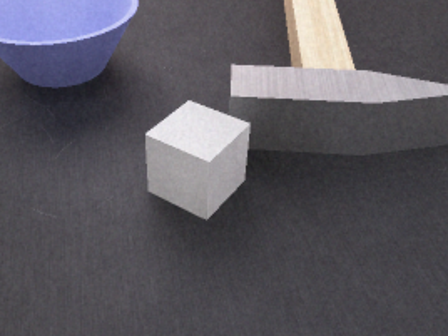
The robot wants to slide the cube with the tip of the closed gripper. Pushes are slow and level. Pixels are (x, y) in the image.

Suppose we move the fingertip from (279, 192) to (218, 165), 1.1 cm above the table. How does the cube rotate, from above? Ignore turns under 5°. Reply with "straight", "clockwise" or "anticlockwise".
anticlockwise
